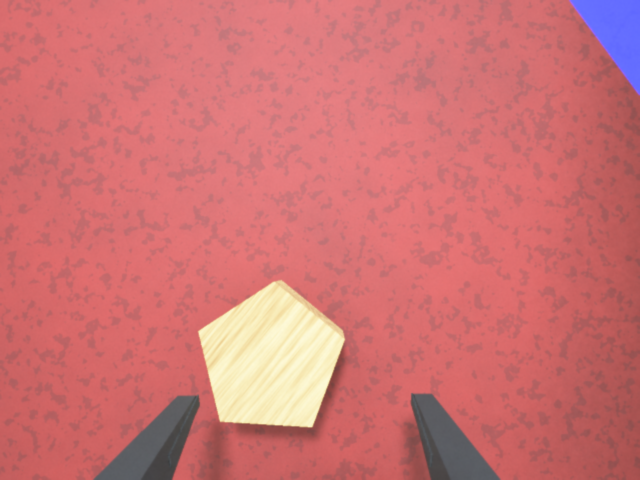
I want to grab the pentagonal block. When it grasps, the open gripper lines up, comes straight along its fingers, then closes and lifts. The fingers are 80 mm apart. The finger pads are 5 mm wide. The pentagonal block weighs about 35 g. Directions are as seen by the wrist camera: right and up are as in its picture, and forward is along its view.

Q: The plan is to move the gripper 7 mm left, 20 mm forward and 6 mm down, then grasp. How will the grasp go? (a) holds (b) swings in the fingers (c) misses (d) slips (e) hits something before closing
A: a

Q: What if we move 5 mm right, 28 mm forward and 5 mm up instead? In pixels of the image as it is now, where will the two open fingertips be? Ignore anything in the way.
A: (230, 362) and (408, 361)

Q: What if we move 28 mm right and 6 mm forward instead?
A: (275, 393) and (479, 392)

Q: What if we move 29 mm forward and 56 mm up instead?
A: (218, 251) and (396, 248)
